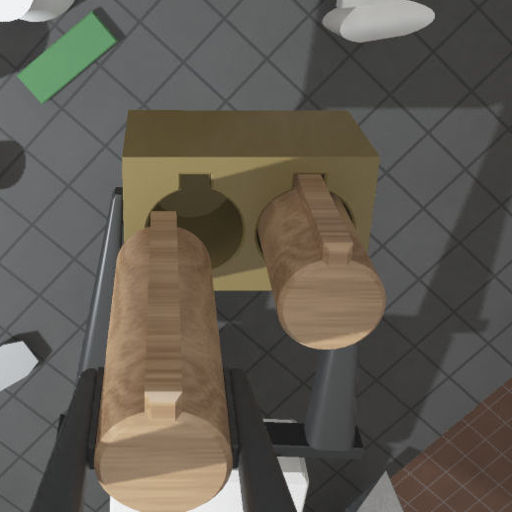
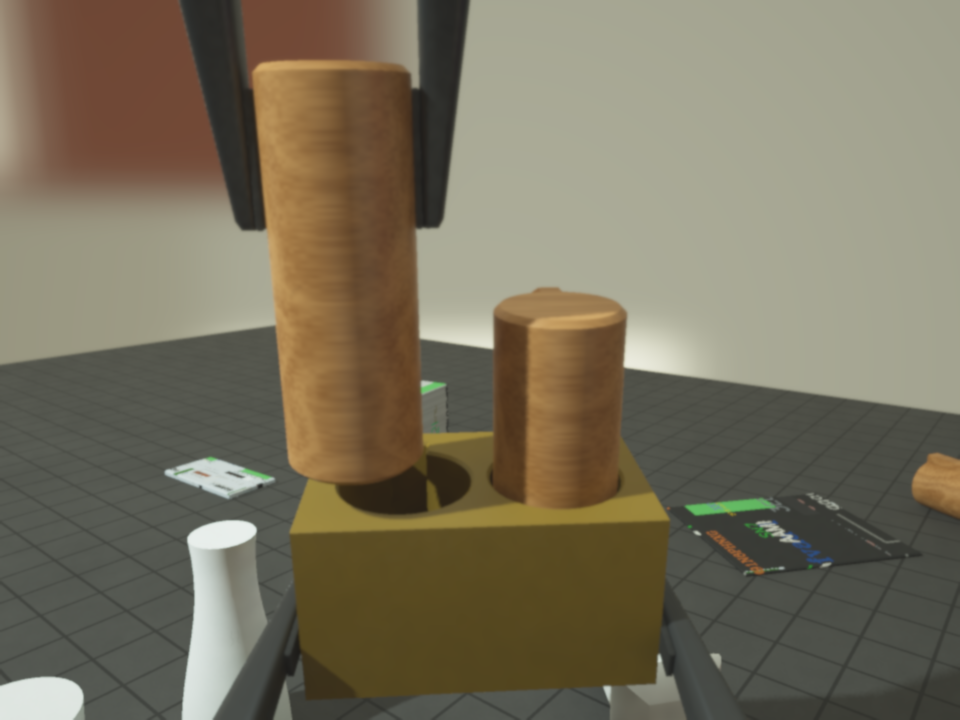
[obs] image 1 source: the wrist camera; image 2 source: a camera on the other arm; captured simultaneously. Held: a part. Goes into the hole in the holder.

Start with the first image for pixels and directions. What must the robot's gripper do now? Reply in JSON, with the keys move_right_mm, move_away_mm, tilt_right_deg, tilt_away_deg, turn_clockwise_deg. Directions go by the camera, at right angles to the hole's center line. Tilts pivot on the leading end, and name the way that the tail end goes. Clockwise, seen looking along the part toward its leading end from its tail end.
{"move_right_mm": 8.7, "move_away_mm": -4.8, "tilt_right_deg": 0, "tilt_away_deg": 0, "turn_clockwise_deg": 0}
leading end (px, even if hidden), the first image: (163, 264)
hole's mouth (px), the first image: (194, 232)
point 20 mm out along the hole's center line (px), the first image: (198, 272)
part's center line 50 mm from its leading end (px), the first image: (163, 397)
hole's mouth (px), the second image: (405, 479)
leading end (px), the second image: (357, 456)
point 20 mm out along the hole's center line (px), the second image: (401, 384)
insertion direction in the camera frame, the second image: [0.01, 0.95, 0.31]
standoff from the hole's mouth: 7.7 mm
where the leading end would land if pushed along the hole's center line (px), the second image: (359, 493)
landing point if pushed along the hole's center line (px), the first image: (163, 249)
